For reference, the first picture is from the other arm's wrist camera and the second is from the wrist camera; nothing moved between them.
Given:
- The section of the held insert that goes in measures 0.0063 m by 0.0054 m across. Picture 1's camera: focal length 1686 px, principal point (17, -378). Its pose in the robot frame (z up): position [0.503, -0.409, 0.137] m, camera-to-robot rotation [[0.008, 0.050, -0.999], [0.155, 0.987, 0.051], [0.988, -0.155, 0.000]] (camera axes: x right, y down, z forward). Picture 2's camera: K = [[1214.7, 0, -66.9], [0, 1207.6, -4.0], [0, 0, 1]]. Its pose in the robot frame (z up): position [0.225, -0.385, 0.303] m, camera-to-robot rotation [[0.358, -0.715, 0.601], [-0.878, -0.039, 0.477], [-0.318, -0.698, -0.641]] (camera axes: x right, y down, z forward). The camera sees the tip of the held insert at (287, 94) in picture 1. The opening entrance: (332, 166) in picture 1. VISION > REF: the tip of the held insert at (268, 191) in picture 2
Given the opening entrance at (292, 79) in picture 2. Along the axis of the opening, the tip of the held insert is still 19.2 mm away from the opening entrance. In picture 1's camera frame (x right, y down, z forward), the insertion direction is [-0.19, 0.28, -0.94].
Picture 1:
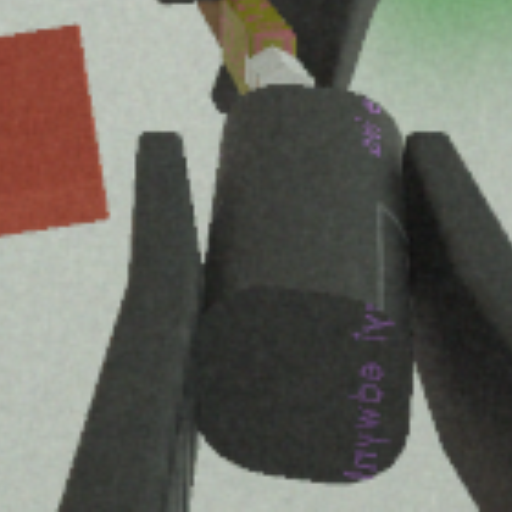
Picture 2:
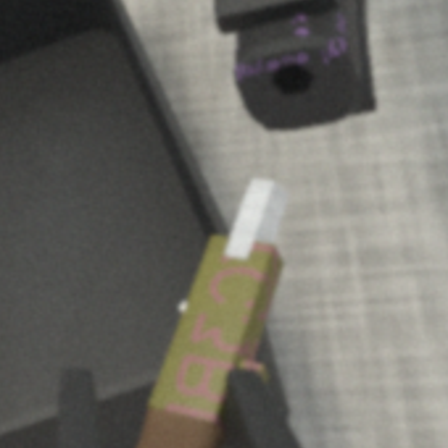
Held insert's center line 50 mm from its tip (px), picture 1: (228, 6)
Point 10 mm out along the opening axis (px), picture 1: (333, 108)
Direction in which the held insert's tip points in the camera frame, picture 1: [0.00, -0.04, -1.00]
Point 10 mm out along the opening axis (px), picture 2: (292, 119)
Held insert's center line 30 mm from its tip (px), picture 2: (202, 377)
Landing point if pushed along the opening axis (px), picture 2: (270, 109)
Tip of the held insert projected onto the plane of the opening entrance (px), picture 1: (279, 202)
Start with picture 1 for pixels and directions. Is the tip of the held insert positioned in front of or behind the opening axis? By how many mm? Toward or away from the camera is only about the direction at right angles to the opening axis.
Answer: Behind, 4.7 mm
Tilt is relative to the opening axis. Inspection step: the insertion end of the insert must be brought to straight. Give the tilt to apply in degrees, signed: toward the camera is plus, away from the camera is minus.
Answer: -19°
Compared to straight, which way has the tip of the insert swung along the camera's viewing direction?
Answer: Toward the camera
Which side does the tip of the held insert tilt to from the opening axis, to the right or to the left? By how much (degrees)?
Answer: Right, 10 degrees
